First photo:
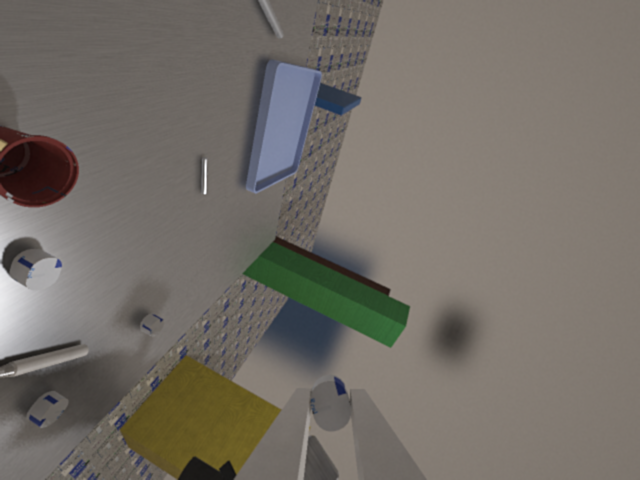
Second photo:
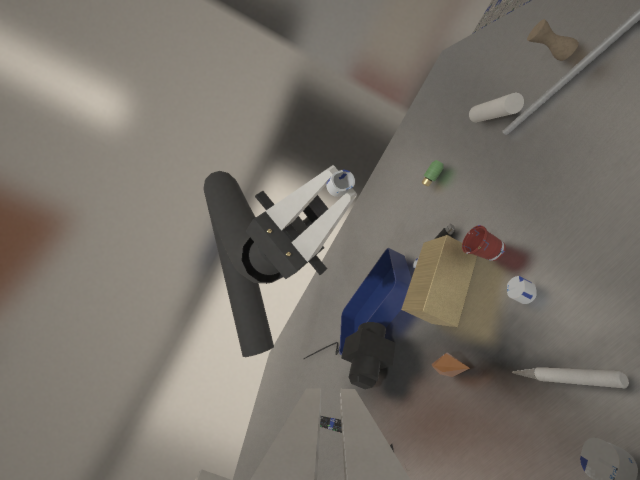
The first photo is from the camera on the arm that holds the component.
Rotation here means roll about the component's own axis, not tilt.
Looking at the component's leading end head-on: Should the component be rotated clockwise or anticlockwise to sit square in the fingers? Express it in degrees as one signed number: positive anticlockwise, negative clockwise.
16
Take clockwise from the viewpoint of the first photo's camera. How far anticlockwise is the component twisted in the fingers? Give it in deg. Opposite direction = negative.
16
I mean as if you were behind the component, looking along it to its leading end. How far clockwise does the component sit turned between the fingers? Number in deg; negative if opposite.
-16
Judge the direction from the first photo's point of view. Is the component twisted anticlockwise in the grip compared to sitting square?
Yes
